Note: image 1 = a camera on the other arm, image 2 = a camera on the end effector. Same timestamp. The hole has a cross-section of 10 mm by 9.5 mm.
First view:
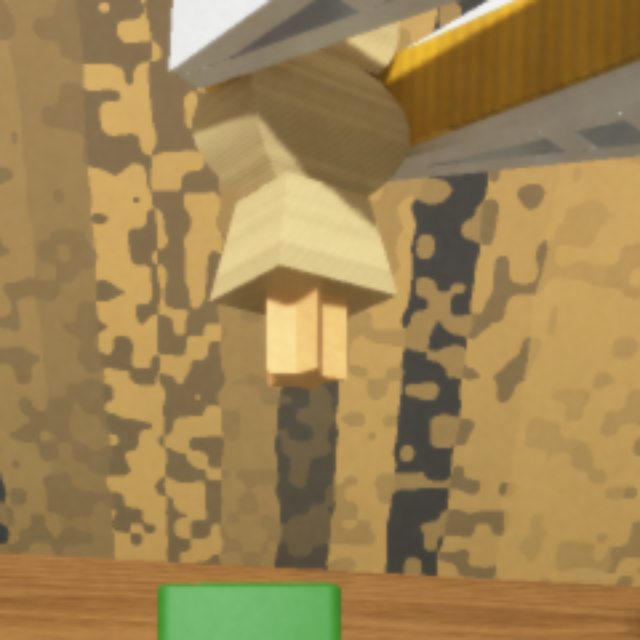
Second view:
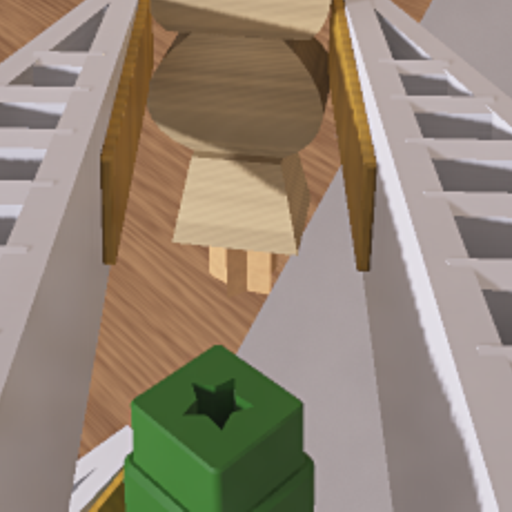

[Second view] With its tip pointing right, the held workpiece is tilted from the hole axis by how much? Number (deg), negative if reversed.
0.0
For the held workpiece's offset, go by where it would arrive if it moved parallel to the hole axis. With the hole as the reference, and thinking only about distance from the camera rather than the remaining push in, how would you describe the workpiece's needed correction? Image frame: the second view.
Further from the camera
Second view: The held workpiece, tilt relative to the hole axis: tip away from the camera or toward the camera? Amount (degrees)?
0.0°
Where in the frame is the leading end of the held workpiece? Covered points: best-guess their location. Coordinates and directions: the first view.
[303, 379]
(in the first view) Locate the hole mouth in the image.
[249, 593]
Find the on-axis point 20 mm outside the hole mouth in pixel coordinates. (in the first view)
[249, 404]
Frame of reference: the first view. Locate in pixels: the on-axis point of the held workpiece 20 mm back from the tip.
[302, 196]
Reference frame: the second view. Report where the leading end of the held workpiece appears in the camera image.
[244, 278]
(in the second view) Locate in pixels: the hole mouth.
[217, 401]
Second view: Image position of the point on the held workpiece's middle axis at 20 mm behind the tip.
[242, 139]
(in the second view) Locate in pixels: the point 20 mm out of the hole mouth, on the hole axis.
[213, 278]
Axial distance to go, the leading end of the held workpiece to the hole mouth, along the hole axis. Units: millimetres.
23 mm
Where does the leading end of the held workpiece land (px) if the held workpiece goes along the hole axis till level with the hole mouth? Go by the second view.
[247, 423]
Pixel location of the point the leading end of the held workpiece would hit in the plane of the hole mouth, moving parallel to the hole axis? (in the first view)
[303, 593]
